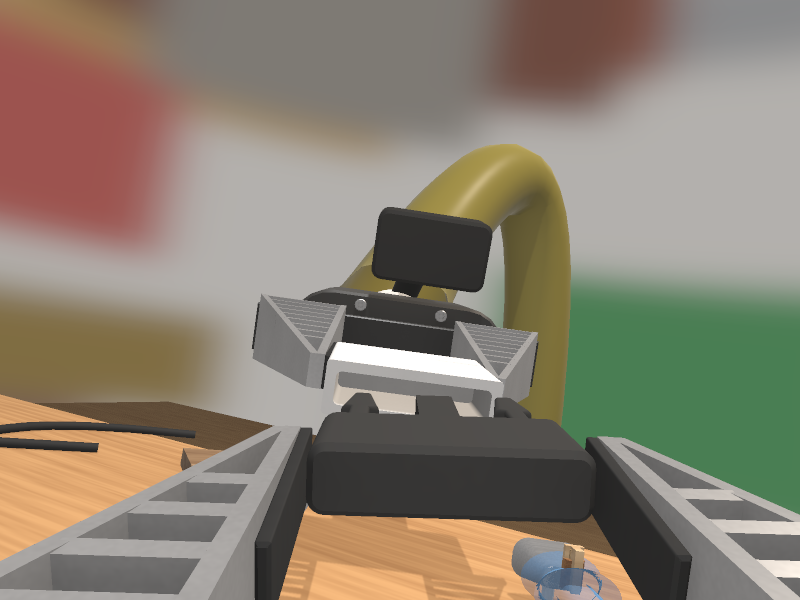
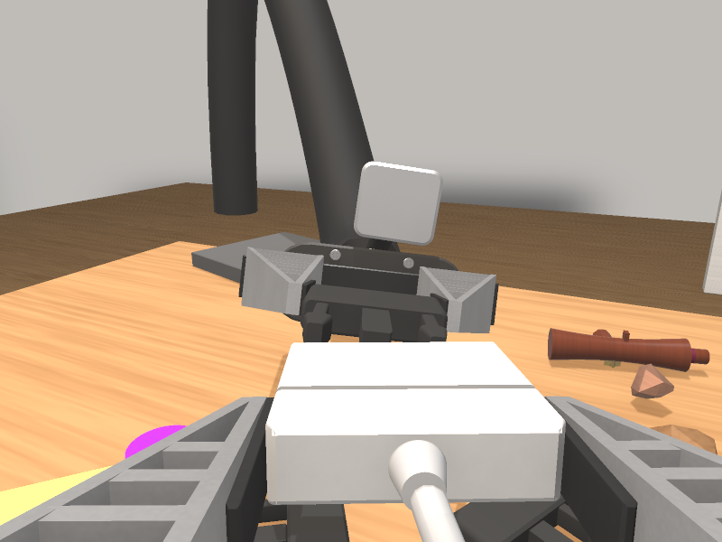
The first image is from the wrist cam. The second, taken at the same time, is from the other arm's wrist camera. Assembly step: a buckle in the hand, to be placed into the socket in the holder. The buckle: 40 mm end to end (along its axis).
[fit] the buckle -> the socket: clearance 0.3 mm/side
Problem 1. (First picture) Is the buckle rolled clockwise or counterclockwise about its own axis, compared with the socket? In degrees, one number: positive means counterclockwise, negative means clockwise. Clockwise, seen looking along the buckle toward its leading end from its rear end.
6
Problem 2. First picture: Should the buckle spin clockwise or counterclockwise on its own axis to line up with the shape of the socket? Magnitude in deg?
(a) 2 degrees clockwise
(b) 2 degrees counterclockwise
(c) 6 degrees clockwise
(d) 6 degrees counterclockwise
c
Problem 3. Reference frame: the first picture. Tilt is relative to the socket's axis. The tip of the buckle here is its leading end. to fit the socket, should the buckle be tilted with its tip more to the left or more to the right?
left
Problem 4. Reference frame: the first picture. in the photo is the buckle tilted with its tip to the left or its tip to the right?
right
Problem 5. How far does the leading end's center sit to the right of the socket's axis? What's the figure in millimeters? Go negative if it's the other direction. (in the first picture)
2.9
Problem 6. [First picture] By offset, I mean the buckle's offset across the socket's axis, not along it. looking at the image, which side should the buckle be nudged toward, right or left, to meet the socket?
left
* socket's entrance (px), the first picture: (412, 397)
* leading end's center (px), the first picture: (432, 412)
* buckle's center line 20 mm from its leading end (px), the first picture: (440, 441)
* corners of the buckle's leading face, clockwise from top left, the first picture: (354, 392), (512, 397), (510, 432), (353, 427)
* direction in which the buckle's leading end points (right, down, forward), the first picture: [-0.01, -0.05, 1.00]
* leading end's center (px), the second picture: (375, 345)
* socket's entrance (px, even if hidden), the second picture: (393, 372)
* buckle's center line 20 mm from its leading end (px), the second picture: (374, 323)
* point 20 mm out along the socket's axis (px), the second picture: (386, 342)
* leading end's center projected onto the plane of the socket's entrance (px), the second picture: (379, 369)
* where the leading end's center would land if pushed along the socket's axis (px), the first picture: (425, 396)
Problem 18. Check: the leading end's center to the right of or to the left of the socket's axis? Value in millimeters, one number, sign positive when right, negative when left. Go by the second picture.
-2.6
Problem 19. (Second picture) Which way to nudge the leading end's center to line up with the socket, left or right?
right
